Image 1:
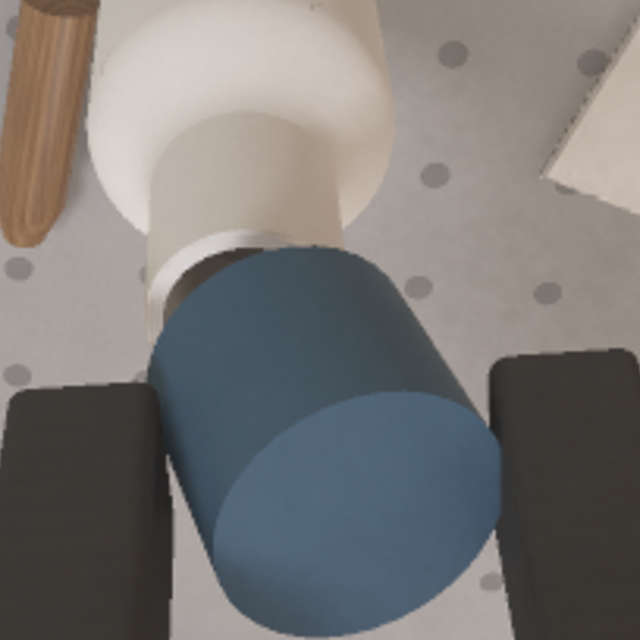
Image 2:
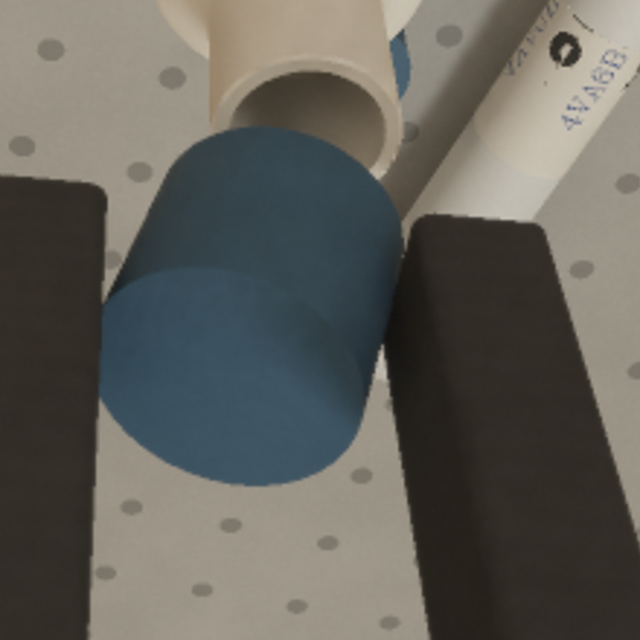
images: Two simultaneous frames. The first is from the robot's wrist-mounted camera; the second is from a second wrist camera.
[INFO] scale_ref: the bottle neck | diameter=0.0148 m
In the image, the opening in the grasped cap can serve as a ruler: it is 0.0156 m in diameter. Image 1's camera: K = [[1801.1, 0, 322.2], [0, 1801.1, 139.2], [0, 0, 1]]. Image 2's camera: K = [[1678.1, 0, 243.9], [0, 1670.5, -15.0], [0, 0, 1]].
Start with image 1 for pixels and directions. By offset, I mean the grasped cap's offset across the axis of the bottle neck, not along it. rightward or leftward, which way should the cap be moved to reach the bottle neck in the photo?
leftward
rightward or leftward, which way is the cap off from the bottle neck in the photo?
rightward
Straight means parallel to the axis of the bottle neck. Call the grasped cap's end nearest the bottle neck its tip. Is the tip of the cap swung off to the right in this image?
No.
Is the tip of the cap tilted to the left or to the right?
The tip is tilted to the left.
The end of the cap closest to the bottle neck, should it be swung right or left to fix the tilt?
It should be swung right.
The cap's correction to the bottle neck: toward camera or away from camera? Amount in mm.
Away from camera, 2.5 mm.
